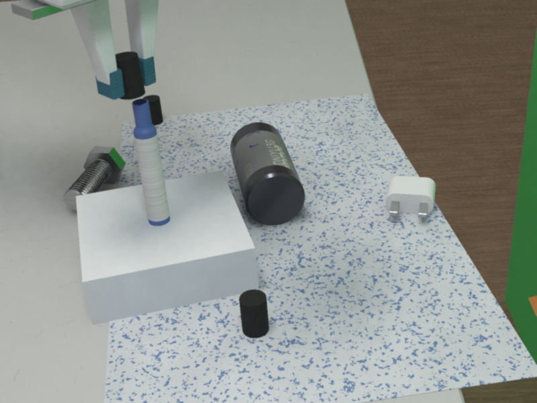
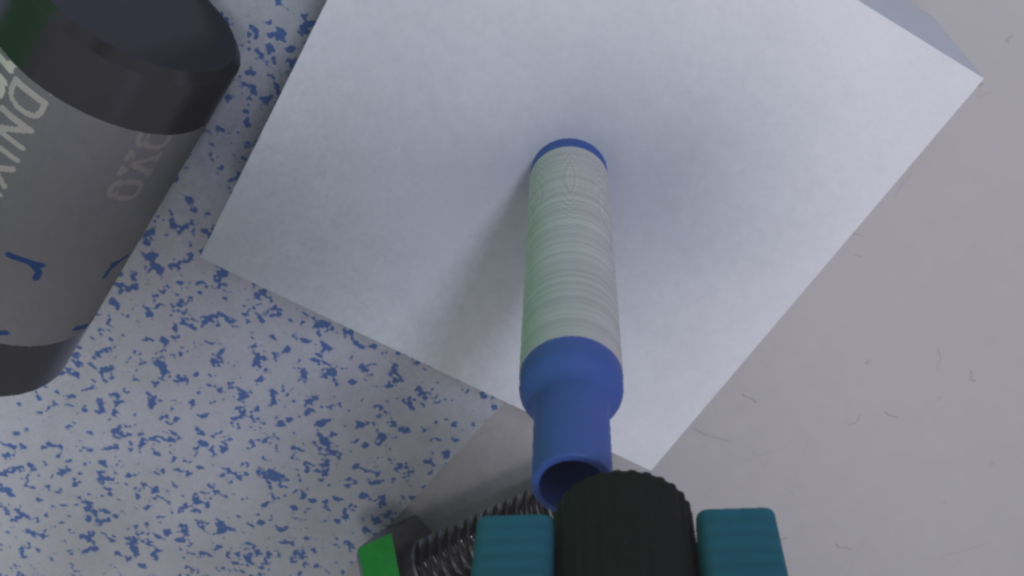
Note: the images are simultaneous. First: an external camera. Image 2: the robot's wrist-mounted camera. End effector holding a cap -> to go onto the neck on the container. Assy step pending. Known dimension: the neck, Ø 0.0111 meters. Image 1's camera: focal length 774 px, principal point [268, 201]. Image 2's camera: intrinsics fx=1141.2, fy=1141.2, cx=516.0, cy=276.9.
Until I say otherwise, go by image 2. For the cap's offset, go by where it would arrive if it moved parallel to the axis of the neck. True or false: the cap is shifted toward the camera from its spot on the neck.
True
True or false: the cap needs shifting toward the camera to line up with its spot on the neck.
False
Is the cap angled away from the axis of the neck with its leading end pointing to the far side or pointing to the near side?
near side
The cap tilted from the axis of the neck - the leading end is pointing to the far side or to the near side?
near side
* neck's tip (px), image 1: [140, 101]
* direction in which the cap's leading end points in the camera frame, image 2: [0.03, -0.58, 0.81]
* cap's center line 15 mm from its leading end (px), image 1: [127, 72]
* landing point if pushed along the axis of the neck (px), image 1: [133, 105]
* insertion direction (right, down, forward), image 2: [0.03, -0.53, 0.85]
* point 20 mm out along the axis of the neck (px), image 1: [135, 73]
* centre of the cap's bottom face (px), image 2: [622, 519]
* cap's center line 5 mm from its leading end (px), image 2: [624, 549]
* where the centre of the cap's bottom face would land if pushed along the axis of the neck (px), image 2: [620, 477]
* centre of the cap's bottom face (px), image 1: [132, 94]
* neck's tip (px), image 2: [572, 486]
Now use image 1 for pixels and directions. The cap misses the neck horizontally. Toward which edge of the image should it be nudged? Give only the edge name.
right
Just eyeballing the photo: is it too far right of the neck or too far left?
It's too far left.
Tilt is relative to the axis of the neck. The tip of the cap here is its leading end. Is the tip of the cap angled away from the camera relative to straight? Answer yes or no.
no
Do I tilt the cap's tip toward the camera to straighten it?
No.
